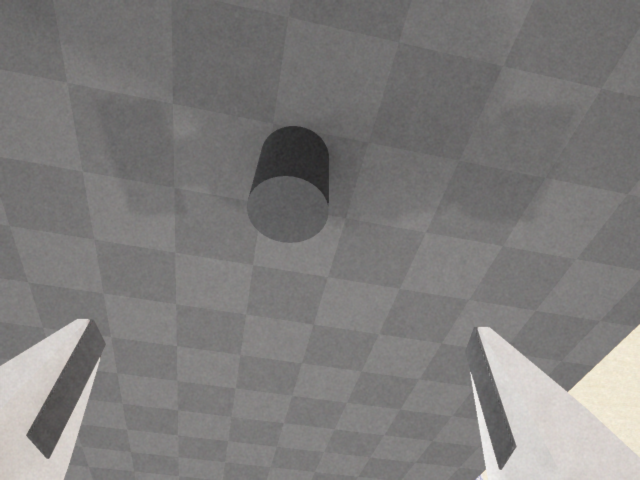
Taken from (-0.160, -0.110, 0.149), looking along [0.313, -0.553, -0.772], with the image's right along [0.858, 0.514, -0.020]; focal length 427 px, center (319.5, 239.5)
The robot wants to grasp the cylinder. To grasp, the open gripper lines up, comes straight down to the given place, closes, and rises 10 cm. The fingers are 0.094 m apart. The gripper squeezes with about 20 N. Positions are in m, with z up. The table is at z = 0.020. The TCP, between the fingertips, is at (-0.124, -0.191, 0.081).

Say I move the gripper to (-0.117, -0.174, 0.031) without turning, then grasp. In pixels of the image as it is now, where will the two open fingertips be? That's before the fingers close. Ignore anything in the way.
(198, 191) and (485, 196)

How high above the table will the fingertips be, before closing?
0.011 m

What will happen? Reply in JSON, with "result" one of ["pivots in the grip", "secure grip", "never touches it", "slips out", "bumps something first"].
{"result": "secure grip"}

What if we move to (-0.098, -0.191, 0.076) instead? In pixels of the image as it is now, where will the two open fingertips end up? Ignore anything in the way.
(201, 350) and (535, 357)

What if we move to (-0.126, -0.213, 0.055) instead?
(110, 304) and (396, 309)
